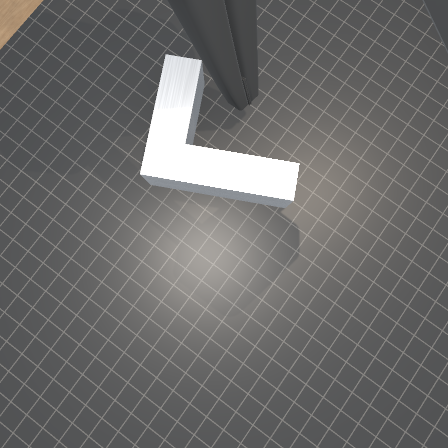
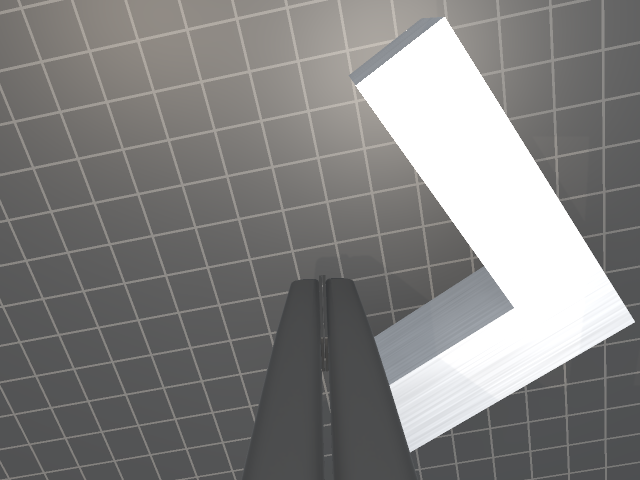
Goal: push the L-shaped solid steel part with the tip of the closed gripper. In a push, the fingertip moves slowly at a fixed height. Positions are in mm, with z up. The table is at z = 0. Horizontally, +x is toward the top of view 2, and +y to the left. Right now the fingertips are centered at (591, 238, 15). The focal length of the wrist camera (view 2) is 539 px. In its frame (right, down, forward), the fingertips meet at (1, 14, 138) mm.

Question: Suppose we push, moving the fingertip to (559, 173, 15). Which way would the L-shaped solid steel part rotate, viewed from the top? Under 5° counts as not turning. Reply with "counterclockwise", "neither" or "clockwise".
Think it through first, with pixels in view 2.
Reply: The push goes from (322, 292) to (555, 394).
In view 2, it goes mostly right.
The center of mass is at (469, 264). Projected to the push's height, it's at (472, 269).
The push's line passes below the center of mass.
Pushing right, below the center of mass, turns it counterclockwise.
Answer: counterclockwise
